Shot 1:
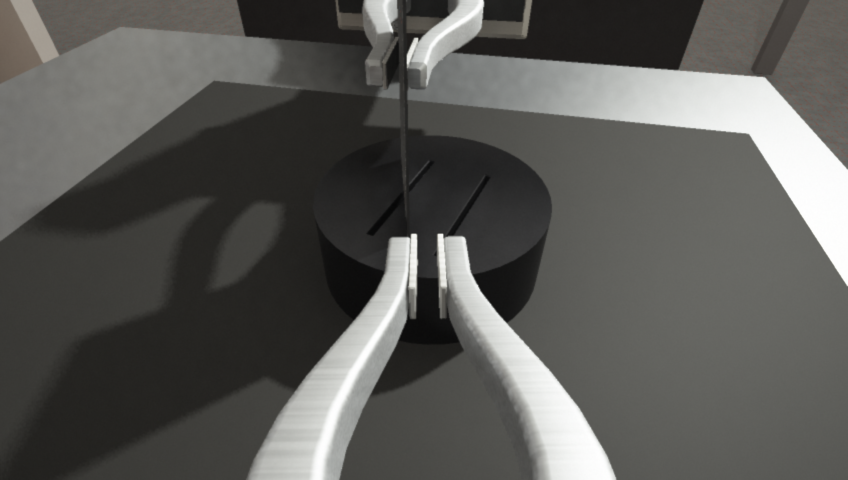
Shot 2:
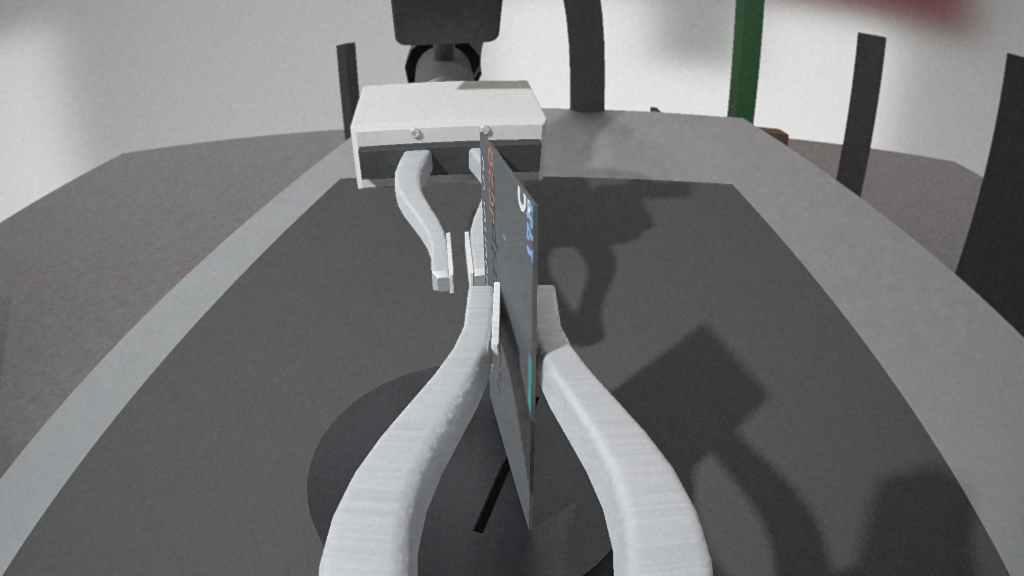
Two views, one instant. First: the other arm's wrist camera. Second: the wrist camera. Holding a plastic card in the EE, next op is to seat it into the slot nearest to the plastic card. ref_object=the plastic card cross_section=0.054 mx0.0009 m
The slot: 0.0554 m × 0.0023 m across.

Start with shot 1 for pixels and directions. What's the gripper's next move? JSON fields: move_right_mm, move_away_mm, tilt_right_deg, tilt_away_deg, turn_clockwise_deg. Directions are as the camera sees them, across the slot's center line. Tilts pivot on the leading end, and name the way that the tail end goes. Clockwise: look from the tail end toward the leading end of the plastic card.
{"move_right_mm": -0.4, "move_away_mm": 0.2, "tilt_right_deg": 0, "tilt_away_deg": 0, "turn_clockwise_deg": 29}

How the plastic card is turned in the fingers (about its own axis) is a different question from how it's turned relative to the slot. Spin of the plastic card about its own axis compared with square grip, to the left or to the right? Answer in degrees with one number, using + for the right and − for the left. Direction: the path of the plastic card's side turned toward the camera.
12
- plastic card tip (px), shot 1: (405, 194)
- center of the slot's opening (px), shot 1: (404, 194)
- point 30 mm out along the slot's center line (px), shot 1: (402, 126)
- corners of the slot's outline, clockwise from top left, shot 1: (429, 160), (433, 162), (372, 235), (367, 233)
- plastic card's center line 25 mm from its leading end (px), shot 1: (403, 139)
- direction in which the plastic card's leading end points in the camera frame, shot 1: [-0.01, 0.75, 0.66]
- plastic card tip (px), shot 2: (508, 456)
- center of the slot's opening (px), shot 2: (510, 456)
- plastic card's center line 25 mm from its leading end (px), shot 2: (507, 391)
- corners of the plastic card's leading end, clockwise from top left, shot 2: (490, 400), (493, 399), (531, 525), (527, 526)
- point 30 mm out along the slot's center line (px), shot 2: (508, 377)
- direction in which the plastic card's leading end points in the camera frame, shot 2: [0.01, 0.87, 0.49]
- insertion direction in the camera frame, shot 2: [0.01, 0.87, 0.49]
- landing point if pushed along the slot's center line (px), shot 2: (508, 456)
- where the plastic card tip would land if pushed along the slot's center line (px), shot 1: (405, 194)
